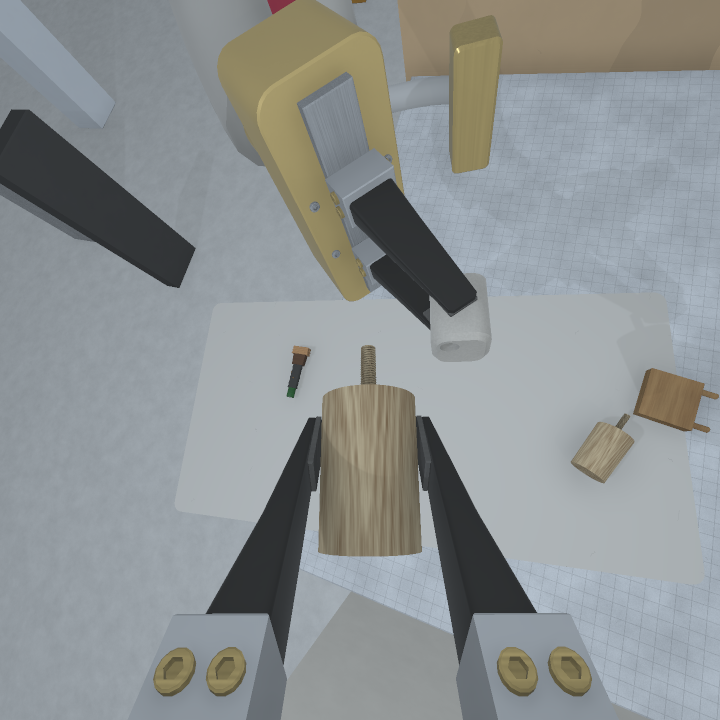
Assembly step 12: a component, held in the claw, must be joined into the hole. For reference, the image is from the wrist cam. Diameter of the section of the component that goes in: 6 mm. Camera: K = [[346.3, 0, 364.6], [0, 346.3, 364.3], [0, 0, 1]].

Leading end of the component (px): [368, 347]
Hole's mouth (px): [449, 347]
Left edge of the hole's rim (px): [439, 347]
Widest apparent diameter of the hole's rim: 19 px
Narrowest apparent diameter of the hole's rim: 8 px
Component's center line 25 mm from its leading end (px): [368, 409]
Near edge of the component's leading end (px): [367, 344]
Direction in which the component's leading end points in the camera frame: [0.00, -0.92, 0.40]
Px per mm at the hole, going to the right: 2.6
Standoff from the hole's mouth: 2 mm
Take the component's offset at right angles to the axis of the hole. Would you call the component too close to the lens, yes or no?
Yes
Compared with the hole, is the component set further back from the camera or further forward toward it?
Further forward
